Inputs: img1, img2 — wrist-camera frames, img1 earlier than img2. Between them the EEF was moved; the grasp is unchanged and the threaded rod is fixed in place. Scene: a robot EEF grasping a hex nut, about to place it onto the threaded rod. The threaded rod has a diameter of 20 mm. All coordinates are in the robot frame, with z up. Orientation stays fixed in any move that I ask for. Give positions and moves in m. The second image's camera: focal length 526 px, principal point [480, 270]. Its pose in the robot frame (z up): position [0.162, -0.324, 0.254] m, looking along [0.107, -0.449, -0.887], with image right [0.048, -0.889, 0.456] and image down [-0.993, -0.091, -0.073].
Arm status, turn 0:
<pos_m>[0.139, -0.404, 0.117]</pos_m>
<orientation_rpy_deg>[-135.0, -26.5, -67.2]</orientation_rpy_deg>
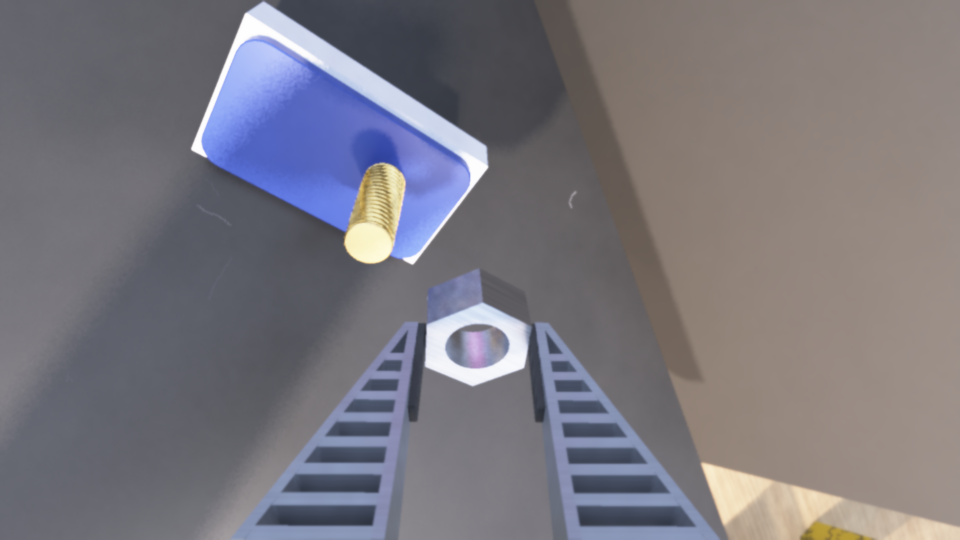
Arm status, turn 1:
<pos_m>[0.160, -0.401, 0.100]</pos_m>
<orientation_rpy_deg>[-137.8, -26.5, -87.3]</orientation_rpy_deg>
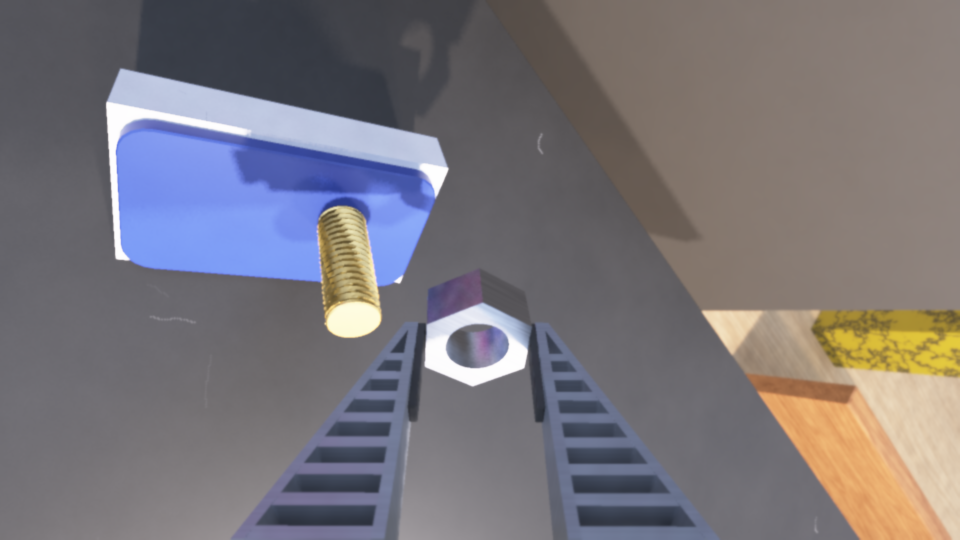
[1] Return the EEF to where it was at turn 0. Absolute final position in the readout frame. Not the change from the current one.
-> [0.139, -0.404, 0.117]

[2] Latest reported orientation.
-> [-137.8, -26.5, -87.3]
